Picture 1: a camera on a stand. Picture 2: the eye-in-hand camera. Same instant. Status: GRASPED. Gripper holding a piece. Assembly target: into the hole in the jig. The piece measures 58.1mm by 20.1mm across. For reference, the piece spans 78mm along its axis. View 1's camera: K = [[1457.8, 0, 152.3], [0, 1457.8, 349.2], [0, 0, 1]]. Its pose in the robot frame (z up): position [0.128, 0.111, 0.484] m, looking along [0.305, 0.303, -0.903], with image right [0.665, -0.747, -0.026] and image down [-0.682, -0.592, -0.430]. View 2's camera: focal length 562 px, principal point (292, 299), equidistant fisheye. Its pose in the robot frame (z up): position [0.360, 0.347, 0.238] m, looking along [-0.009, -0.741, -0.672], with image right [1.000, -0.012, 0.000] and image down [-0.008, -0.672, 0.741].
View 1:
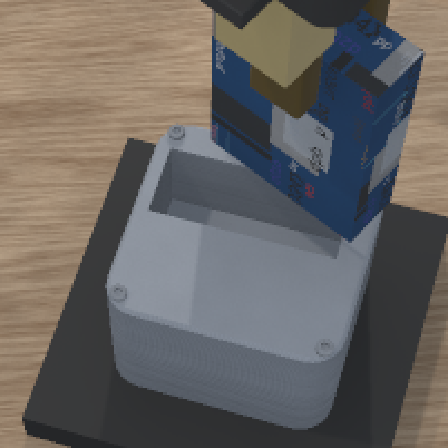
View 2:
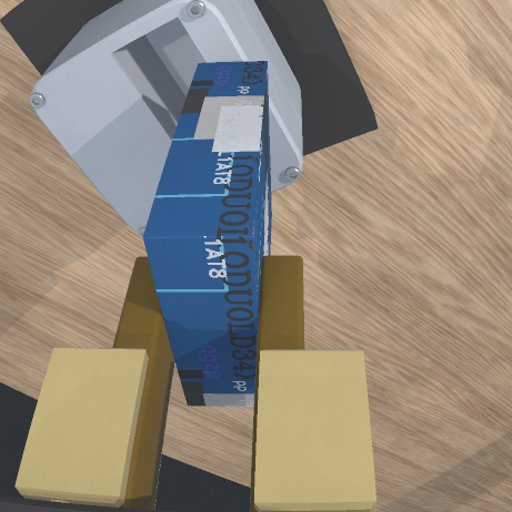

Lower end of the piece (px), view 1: (299, 170)
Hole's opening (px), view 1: (251, 202)
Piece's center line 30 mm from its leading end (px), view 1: (305, 116)
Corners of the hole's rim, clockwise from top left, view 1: (170, 148), (355, 194), (336, 258), (148, 210)
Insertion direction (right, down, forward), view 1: [0.03, 0.43, 0.90]
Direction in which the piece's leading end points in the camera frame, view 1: [0.03, 0.43, 0.90]
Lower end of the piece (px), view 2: (238, 144)
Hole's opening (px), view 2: (194, 112)
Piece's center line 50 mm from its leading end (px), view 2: (223, 250)
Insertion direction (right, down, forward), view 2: [0.00, -0.74, 0.67]
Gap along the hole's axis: 9.2 mm
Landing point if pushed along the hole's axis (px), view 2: (240, 130)
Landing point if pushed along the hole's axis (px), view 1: (297, 185)
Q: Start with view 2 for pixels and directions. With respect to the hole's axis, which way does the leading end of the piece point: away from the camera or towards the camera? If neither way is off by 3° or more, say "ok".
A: ok
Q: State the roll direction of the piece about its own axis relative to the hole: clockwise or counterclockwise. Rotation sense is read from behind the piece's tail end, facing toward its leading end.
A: Clockwise
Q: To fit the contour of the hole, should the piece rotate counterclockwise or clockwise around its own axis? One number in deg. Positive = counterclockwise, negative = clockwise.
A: +24.9
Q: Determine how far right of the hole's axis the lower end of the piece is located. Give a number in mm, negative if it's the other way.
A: +15.9
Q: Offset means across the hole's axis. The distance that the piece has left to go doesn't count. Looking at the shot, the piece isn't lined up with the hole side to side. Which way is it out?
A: Right
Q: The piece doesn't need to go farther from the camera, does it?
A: No, it doesn't.
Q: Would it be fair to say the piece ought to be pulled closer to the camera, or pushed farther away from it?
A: pulled
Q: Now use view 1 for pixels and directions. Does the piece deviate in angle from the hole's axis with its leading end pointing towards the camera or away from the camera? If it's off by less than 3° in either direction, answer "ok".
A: ok
